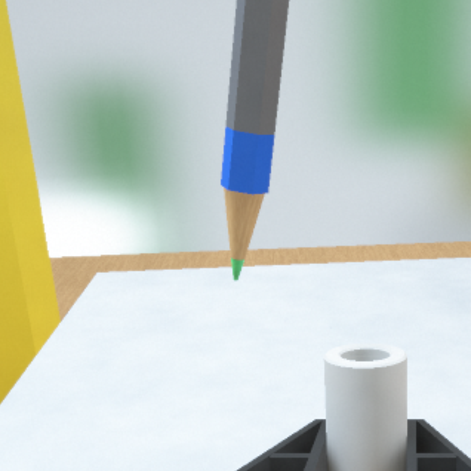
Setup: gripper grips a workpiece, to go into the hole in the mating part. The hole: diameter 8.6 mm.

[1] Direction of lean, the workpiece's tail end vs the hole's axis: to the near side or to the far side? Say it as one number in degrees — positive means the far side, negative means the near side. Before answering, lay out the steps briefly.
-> If it were straight, the workpiece would be seen about 79° from end-on
It's seen about 73° from end-on
Its tail end leans 79 - 73 = 6° to the near side, so its leading end points to the far side
Answer: -6
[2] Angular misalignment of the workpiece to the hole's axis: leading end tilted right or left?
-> Left
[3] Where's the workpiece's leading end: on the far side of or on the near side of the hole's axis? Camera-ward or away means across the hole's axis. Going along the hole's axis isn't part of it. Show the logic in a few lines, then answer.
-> Leading end at (235, 279), hole at (365, 353)
Gap along the axis ≈ 11.6 mm
Pushed straight in, it lands at (239, 343)
Its miss has a component of 14.4 px to the far side
Scale that way ≈ 1.54 px/mm
Offset = 14.4 / 1.54 = 9.4 mm
Answer: Far side
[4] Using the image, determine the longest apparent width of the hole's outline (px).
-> 50
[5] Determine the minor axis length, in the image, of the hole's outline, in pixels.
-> 14
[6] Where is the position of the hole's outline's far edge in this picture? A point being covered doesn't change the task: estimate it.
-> (363, 346)
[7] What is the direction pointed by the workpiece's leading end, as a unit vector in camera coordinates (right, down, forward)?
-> [-0.17, 0.92, 0.35]
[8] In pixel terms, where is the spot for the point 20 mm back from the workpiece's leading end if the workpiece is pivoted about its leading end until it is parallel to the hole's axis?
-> (228, 162)
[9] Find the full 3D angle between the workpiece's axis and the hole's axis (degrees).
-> 10
